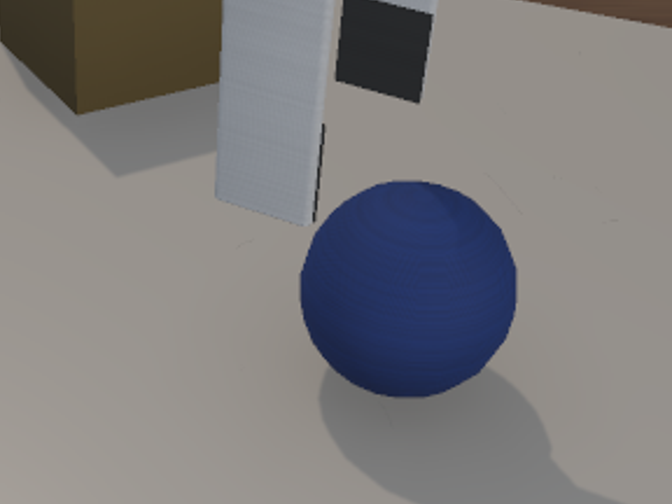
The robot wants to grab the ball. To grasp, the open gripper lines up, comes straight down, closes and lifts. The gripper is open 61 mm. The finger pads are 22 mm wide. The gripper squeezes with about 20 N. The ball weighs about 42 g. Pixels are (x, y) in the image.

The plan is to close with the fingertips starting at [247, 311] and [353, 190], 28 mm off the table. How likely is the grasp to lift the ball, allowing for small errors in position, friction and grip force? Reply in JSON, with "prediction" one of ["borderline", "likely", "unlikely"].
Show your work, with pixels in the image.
Way in: clear.
The fingers overlap it by 17 mm from their tips.
They meet a corner or a slope.
That's too steep for friction to hold.
Answer: {"prediction": "unlikely"}
